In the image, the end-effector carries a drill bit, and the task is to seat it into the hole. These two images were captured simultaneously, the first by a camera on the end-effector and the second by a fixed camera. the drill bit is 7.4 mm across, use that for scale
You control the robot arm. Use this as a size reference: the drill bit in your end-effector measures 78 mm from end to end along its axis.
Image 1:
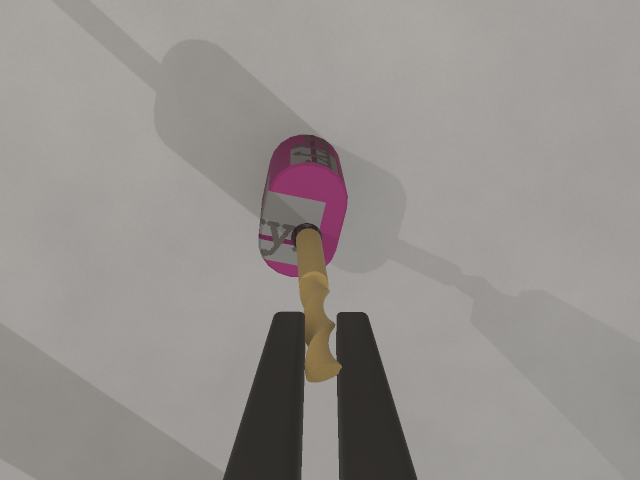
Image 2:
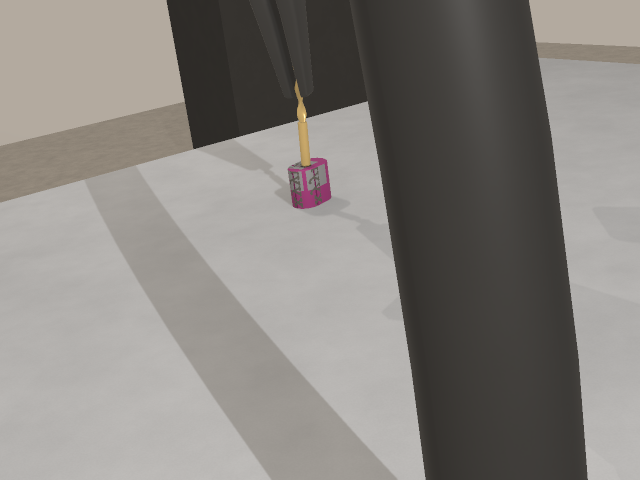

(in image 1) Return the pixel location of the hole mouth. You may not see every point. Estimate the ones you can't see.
(306, 237)

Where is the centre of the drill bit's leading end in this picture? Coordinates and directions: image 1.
(308, 239)

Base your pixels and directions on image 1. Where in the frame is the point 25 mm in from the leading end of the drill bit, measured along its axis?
(312, 271)

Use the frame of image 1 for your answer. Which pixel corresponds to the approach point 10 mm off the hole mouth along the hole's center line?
(307, 251)

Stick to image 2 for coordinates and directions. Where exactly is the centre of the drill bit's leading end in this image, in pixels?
(306, 165)

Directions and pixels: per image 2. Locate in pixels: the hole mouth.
(305, 165)

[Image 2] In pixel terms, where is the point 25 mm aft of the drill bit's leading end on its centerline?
(303, 134)

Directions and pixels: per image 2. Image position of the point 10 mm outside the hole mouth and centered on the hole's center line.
(304, 153)

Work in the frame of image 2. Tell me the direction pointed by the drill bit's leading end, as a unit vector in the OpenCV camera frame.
[0.08, 0.94, 0.32]

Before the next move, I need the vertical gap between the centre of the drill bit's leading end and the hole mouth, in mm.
0

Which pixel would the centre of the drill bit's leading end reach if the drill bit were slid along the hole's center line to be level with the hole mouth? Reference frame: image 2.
(306, 165)

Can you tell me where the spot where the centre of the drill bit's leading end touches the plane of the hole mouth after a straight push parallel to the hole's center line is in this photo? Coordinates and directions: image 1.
(308, 239)

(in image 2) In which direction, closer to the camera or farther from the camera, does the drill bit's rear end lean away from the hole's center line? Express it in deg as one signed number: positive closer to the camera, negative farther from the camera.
-3

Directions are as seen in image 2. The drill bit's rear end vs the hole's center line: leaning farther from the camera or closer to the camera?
farther

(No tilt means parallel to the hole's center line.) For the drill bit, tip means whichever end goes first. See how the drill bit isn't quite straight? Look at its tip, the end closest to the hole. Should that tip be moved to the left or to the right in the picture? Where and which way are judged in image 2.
Right

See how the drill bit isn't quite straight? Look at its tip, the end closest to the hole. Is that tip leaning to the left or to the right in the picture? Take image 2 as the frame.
Left

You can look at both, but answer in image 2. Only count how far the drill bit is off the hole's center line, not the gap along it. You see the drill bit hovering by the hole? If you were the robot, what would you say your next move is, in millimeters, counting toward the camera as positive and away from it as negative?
-1 mm
